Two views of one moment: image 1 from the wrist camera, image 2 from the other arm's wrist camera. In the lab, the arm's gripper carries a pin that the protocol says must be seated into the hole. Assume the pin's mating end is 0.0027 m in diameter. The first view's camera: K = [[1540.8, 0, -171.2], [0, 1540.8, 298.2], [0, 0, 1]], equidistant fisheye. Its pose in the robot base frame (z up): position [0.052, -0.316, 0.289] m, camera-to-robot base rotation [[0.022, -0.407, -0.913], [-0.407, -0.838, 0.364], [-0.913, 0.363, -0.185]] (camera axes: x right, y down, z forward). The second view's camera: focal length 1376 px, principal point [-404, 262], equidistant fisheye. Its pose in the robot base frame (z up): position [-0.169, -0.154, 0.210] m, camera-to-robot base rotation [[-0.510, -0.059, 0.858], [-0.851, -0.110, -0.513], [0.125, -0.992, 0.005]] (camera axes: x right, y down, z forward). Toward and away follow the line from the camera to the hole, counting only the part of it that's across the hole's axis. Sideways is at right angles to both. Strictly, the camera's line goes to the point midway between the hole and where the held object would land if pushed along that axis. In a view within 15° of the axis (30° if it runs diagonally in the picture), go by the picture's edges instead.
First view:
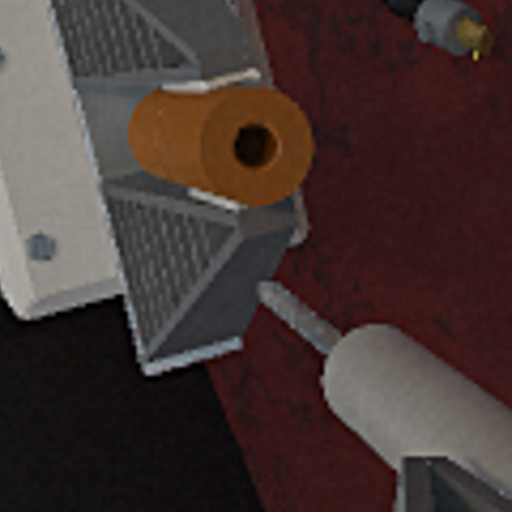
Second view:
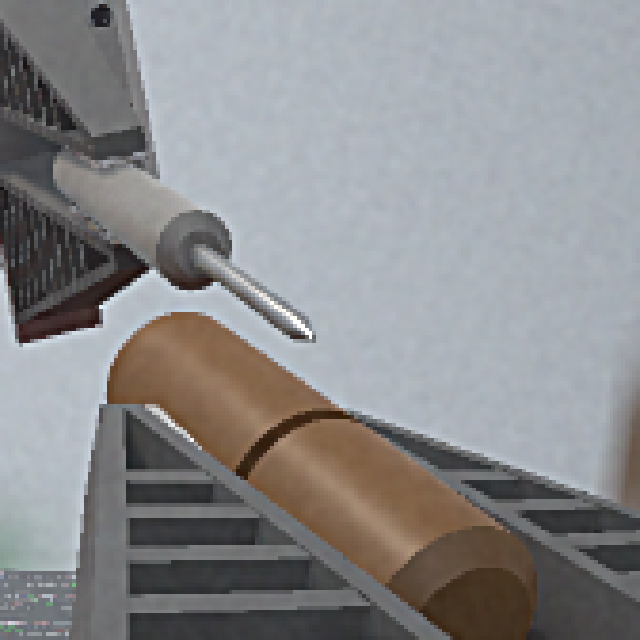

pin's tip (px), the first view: [259, 284]
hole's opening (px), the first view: [256, 146]
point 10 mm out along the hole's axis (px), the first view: [280, 150]
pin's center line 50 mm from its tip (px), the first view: [423, 417]
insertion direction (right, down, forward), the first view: [0.01, -0.14, 0.99]
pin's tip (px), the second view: [313, 339]
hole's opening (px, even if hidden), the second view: [175, 385]
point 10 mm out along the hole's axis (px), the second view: [136, 351]
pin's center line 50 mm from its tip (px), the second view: [163, 228]
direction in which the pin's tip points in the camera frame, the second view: [-0.10, 0.23, -0.97]
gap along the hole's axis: 0.002 m
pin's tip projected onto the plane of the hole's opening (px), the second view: [325, 346]
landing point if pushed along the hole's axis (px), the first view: [254, 282]

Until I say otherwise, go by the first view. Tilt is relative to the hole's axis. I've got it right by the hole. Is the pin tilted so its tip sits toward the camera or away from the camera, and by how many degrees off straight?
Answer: Tip toward the camera, 3°

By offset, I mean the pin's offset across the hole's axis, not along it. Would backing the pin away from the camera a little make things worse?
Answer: Yes

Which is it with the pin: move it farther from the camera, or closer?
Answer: Move it closer to the camera, 5 mm.

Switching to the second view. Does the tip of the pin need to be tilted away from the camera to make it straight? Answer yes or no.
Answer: yes

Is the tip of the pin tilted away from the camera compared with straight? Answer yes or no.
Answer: no

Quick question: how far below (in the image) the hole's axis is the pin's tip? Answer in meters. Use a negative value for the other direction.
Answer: -0.011

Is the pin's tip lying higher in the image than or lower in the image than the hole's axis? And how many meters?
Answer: higher, 0.011 m
